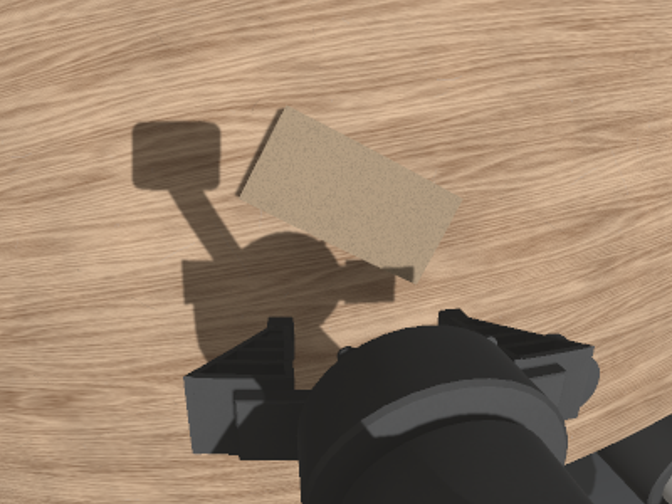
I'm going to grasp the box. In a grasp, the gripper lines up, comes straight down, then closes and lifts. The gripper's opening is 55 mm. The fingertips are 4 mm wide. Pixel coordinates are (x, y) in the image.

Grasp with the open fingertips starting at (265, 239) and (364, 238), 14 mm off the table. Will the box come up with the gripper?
No
